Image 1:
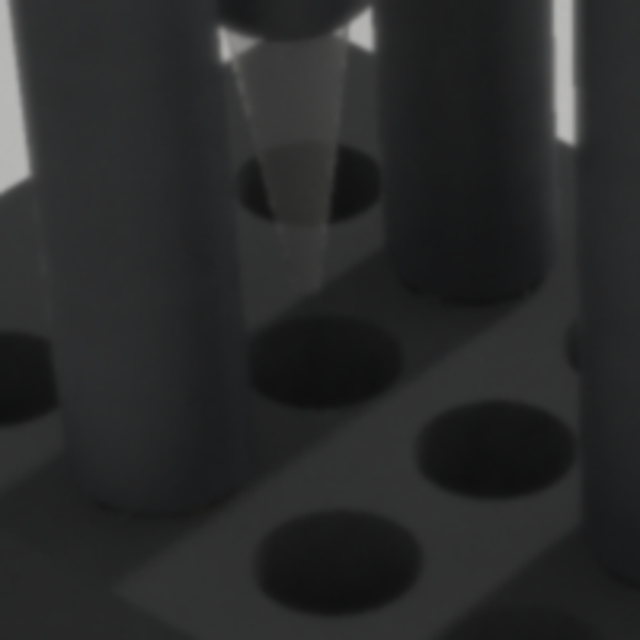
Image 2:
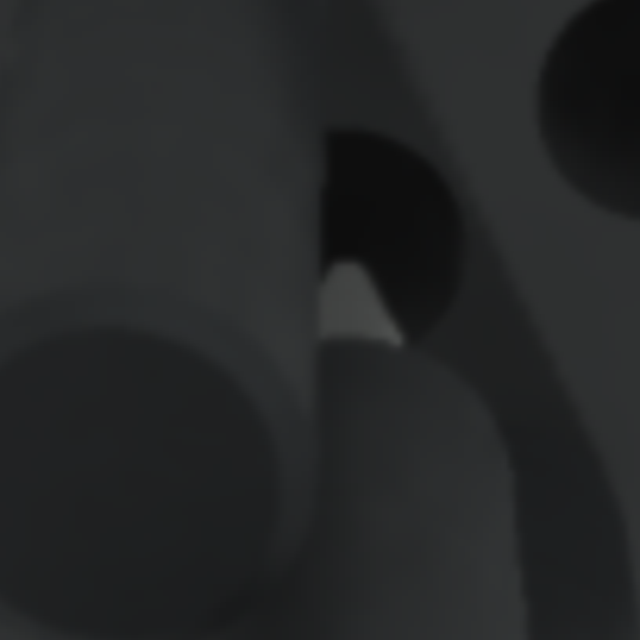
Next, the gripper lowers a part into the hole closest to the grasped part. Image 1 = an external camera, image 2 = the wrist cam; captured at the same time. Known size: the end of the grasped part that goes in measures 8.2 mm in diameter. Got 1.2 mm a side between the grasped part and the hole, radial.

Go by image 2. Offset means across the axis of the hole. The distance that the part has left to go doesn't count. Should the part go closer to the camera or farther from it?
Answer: Farther

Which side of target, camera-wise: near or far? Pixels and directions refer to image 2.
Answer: Near.
